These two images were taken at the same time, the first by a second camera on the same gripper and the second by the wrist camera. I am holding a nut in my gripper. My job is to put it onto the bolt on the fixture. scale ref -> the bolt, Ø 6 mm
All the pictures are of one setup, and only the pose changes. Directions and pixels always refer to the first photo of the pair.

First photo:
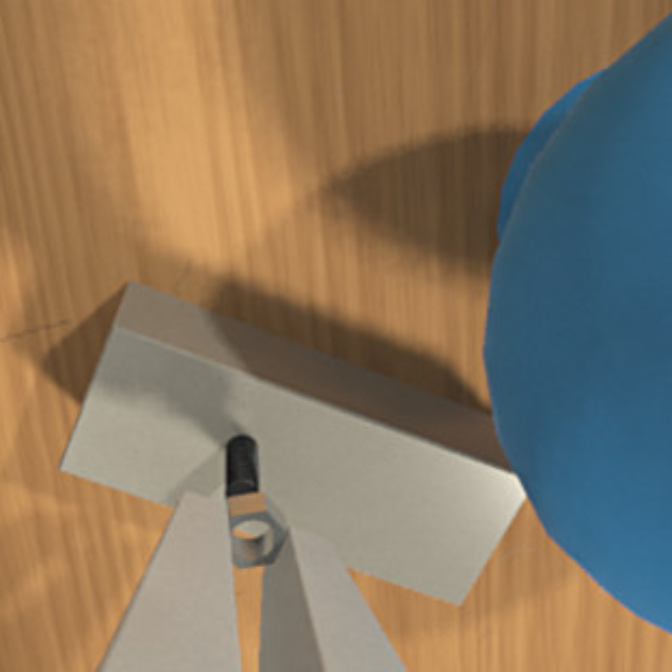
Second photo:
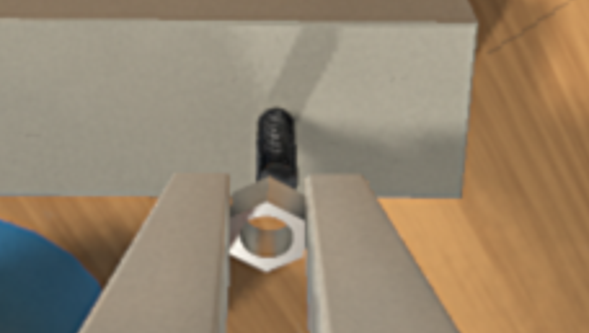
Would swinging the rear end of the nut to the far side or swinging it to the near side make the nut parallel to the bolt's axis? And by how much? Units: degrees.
far side, 1°
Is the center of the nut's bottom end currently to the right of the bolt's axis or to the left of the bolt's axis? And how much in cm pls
right, 0.1 cm
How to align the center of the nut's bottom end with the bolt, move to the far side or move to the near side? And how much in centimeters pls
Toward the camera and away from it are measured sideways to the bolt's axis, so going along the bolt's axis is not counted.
0.0 cm
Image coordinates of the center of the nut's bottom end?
(249, 519)
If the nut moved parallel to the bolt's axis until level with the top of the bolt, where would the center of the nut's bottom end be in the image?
(249, 498)

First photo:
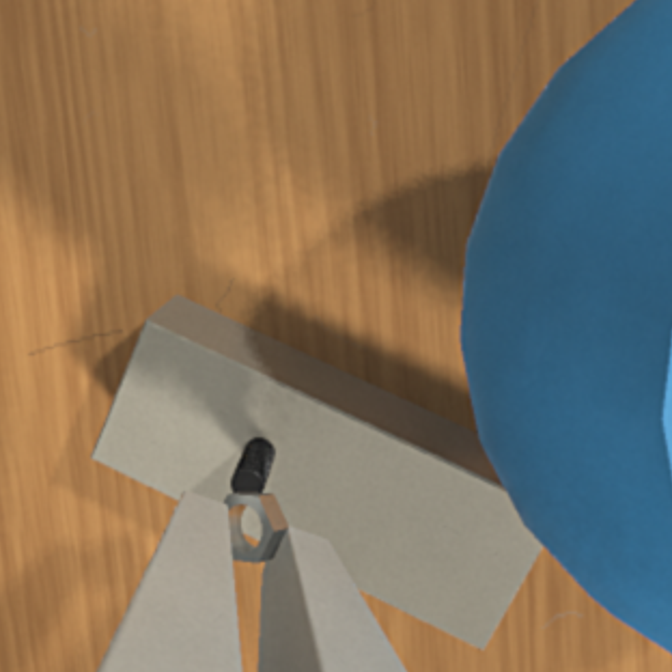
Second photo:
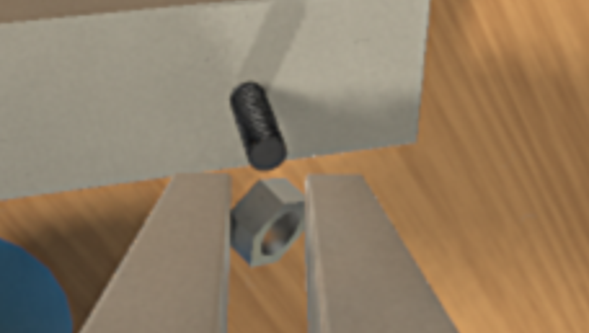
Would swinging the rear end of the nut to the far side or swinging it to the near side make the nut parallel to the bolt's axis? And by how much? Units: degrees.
far side, 12°
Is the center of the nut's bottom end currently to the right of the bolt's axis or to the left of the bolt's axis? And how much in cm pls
right, 0.4 cm
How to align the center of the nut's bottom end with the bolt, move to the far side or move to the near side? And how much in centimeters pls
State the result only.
0.0 cm
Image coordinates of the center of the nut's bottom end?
(259, 524)
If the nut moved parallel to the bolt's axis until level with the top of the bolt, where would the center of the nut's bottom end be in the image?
(268, 495)
